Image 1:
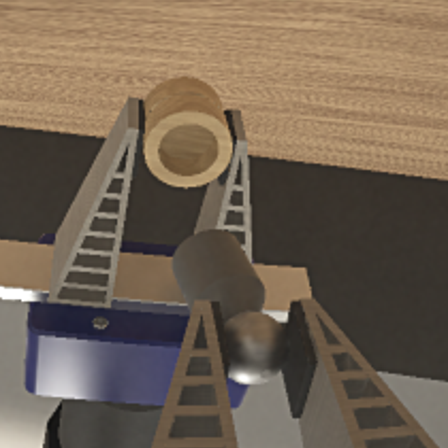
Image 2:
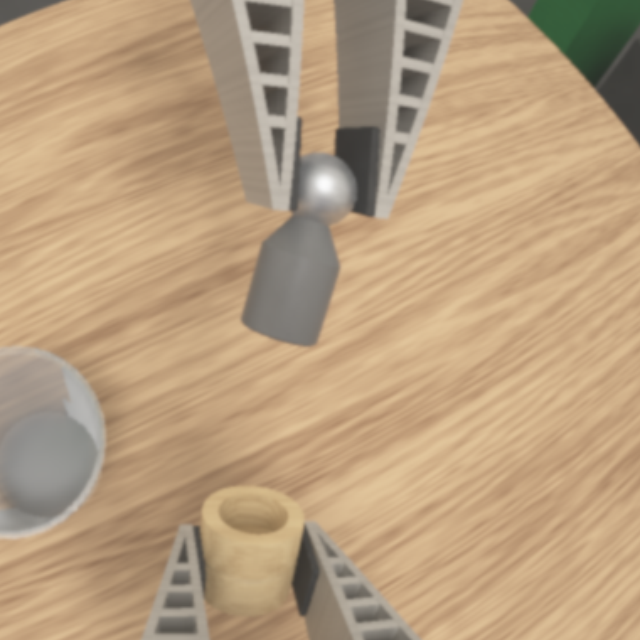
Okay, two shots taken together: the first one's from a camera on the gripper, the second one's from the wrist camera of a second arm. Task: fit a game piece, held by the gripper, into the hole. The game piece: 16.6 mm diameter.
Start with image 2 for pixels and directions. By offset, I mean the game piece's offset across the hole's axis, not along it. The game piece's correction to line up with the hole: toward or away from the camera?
Away
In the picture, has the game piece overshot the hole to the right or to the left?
It has overshot to the right.
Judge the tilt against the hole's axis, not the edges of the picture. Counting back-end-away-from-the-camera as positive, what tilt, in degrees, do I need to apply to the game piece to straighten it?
-5 degrees
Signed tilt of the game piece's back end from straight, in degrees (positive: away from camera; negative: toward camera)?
+5°
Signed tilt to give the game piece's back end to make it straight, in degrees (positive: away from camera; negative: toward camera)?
-5°
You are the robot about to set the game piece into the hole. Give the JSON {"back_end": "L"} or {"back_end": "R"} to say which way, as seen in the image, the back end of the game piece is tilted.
{"back_end": "R"}
